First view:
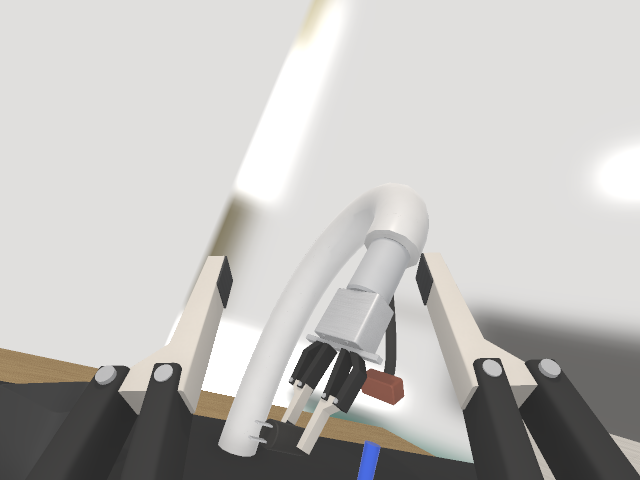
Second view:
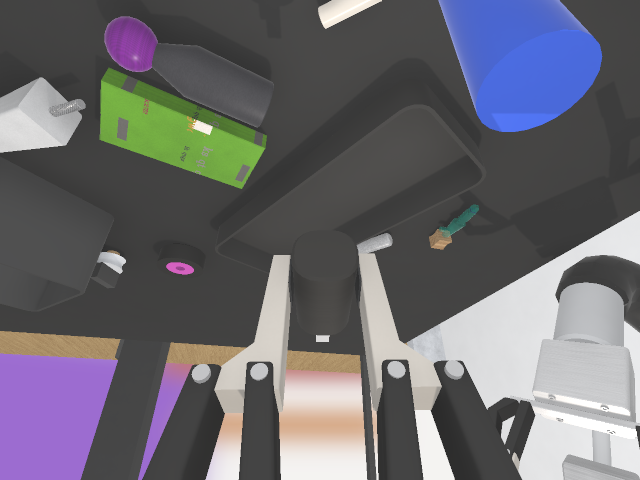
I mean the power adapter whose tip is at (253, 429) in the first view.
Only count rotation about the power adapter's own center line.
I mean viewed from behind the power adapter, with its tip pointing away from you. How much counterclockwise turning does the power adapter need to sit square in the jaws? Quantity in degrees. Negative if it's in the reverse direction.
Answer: 0

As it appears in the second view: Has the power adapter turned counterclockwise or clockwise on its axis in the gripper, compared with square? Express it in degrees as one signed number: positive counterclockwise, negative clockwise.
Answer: 0
